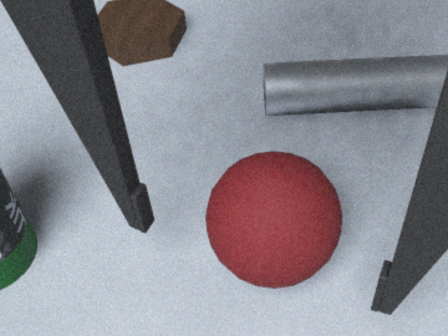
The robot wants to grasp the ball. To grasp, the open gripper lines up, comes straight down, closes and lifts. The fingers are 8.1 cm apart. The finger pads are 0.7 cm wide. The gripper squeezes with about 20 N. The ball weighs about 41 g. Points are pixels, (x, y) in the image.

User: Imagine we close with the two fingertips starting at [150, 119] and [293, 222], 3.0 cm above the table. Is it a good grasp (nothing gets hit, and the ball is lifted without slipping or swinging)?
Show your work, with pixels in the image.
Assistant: Way in: a finger hits the ball at [297, 190].
Answer: No
